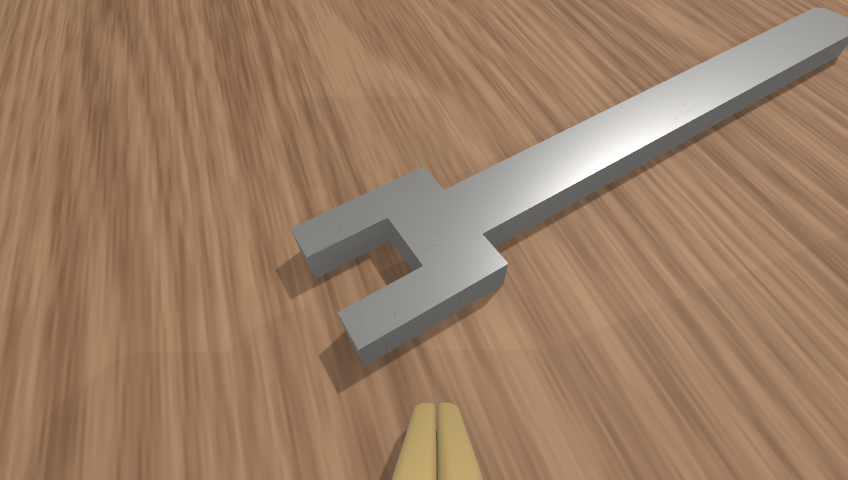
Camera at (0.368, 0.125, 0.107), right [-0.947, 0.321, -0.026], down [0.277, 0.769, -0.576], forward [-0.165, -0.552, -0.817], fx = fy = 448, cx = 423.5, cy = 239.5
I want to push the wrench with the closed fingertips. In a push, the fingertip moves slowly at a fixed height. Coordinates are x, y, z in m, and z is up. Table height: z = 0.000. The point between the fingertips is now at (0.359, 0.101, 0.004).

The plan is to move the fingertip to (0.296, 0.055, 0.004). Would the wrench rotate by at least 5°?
No.
